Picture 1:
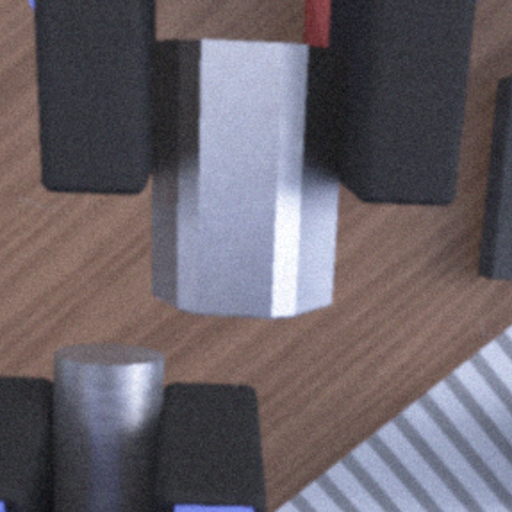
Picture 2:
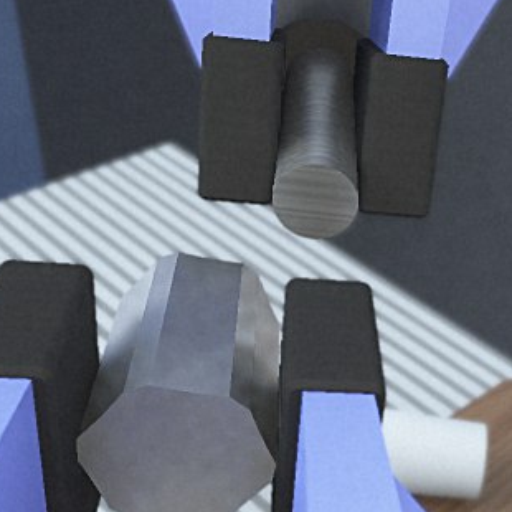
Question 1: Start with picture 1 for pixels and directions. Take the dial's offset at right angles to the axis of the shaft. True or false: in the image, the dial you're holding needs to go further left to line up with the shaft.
True
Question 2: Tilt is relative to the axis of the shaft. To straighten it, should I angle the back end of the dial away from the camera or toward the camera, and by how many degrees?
Away from the camera, 4 degrees
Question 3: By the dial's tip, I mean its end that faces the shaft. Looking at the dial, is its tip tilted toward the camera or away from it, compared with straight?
away
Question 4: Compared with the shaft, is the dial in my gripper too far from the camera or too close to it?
It's too far from the camera.
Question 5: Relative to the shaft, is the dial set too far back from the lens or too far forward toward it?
Too far back from the lens, 13 mm.
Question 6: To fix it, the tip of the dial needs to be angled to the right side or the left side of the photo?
It needs to be angled to the left side.
